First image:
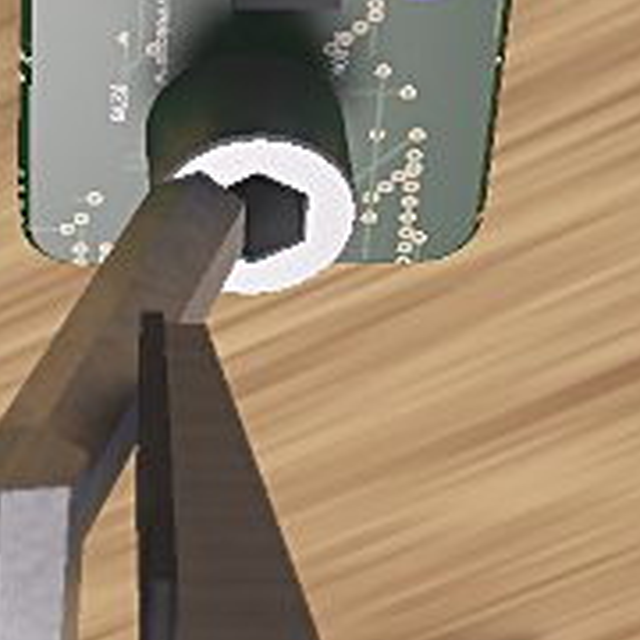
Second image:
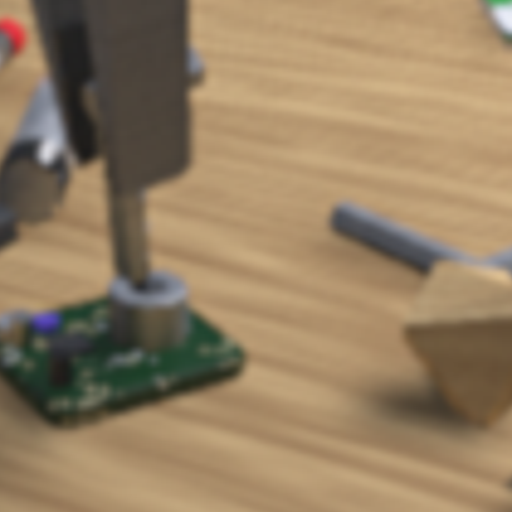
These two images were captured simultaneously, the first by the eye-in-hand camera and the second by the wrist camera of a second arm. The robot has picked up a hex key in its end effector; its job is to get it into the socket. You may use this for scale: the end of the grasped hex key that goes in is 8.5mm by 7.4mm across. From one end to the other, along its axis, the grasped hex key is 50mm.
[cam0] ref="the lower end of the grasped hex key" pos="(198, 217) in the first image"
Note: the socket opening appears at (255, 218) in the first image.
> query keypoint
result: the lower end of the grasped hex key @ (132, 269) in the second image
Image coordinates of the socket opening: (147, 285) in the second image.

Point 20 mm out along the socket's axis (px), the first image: (276, 391)
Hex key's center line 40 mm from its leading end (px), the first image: (46, 471)
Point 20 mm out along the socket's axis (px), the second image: (147, 197)
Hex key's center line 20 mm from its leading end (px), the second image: (126, 200)
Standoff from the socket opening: 7.7 mm
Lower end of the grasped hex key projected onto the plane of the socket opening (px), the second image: (132, 303)
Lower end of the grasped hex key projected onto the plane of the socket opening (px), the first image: (192, 154)

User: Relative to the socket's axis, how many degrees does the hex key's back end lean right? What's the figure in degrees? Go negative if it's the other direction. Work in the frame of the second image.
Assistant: -3

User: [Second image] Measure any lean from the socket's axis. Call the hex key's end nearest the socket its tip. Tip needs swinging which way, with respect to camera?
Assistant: Toward the camera.

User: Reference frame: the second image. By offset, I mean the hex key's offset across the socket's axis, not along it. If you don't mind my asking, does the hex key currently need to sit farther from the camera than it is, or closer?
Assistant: farther

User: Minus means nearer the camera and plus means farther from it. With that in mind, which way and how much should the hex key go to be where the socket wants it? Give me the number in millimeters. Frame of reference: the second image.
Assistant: +7.9 mm

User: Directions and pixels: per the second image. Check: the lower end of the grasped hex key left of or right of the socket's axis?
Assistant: Left

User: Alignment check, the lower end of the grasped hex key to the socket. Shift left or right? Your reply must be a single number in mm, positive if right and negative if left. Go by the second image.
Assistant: 3.0

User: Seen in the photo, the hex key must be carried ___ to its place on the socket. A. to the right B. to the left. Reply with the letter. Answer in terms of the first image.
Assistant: A

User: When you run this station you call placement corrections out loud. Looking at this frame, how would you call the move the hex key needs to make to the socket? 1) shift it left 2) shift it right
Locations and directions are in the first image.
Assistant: 2
